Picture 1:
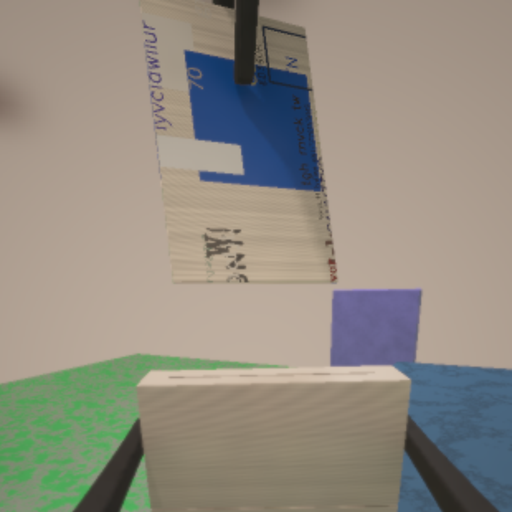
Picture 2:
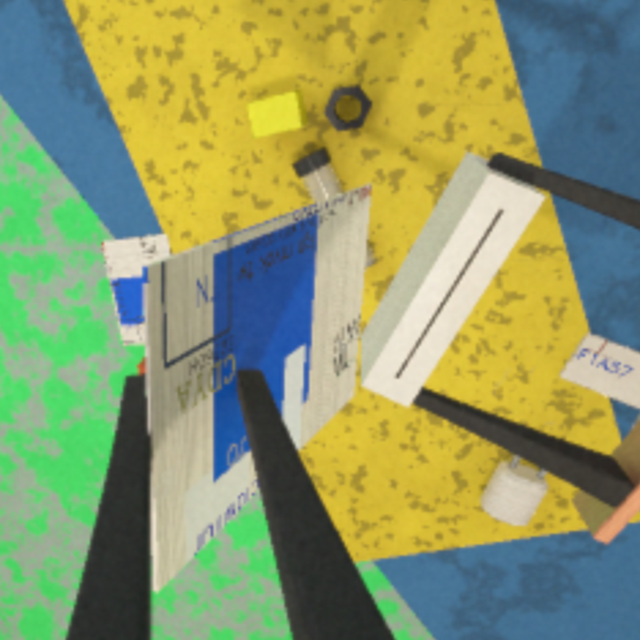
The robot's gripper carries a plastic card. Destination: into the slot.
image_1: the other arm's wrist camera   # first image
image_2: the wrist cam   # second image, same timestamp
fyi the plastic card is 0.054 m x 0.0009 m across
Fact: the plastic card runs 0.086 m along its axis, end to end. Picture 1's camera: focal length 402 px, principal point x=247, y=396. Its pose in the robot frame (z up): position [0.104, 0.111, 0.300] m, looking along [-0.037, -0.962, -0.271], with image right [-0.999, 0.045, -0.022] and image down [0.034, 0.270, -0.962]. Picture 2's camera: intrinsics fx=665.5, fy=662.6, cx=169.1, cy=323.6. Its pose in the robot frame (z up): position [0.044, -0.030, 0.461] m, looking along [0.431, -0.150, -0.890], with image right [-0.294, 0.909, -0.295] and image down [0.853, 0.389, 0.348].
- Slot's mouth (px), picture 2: x=445, y=299
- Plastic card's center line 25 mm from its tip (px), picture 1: x=251, y=202
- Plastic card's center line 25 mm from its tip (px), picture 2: x=319, y=324
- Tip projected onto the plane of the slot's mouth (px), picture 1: x=262, y=355
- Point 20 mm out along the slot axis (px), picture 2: x=455, y=326
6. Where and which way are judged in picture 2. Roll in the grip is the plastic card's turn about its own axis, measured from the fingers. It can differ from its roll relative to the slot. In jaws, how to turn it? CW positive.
-1.5°
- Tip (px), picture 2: x=360, y=295
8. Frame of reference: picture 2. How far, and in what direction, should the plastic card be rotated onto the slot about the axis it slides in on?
22.9 degrees clockwise
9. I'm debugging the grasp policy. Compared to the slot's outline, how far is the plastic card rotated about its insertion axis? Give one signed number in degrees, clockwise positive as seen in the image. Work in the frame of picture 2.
-22.9°
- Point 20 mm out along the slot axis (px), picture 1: x=270, y=297
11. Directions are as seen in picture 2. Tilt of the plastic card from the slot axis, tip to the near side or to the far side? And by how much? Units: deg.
7.5° to the far side
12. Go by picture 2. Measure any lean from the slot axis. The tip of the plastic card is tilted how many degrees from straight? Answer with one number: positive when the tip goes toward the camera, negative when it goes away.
-7.5°
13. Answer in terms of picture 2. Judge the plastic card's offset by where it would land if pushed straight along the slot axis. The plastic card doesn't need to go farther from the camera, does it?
Yes, it does.
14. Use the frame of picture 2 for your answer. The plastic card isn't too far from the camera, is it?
No, it isn't.
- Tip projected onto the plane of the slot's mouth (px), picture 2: x=360, y=268
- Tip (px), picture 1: x=261, y=282
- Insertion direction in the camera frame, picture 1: [0.03, 0.95, 0.31]
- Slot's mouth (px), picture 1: x=271, y=375
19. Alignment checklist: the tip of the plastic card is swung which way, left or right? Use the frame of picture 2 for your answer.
right
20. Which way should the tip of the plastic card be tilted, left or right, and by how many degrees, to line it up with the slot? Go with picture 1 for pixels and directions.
Left, 6.4 degrees
